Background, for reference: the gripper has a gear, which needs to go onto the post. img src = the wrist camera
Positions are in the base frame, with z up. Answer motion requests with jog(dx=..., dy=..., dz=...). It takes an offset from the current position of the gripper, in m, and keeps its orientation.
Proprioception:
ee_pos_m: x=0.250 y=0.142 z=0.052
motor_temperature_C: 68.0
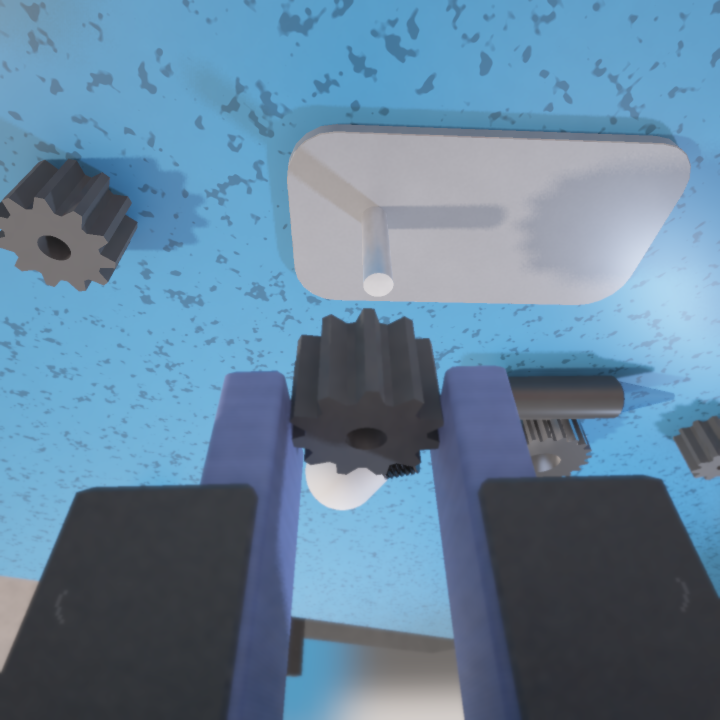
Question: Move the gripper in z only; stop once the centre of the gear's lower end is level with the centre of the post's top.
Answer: jog(dx=0.000, dy=0.000, dz=-0.017)
